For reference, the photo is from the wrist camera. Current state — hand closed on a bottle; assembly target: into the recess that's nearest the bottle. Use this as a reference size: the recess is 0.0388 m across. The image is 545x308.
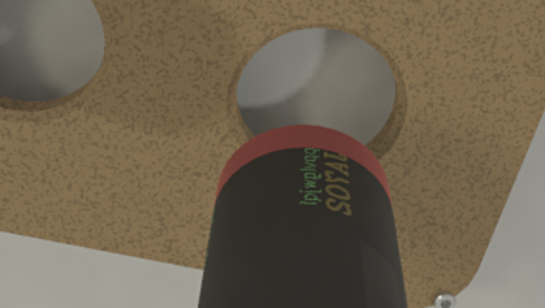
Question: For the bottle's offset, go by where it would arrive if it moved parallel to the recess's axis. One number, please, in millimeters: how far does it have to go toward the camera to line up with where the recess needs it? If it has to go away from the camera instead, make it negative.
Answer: +2.2 mm
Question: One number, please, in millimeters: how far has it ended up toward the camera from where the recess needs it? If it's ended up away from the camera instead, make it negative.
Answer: -2.2 mm
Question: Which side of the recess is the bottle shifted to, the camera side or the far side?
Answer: The far side, 2.2 mm.
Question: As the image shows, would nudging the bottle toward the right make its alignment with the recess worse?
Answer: No
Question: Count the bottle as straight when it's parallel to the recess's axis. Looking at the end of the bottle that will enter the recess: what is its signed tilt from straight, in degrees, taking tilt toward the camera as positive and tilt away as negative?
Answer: 2°
